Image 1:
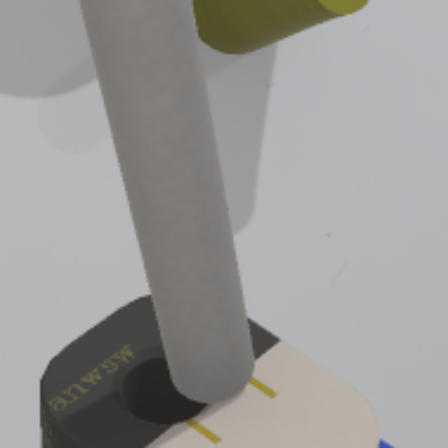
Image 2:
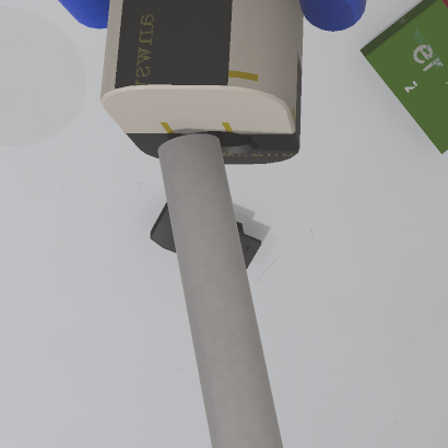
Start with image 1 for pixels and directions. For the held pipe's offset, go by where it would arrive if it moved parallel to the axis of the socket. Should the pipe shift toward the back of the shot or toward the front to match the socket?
Toward the front
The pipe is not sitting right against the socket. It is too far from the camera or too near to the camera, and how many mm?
Too far from the camera, by 1 mm.
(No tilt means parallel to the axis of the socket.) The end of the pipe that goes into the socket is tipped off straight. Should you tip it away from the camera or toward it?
toward
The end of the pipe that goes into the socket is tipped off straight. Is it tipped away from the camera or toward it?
away
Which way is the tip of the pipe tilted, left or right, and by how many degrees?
Right, 8 degrees
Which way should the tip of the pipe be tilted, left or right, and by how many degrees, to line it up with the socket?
Left, 8 degrees
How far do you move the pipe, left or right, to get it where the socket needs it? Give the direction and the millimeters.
3 mm left
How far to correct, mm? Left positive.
3 mm
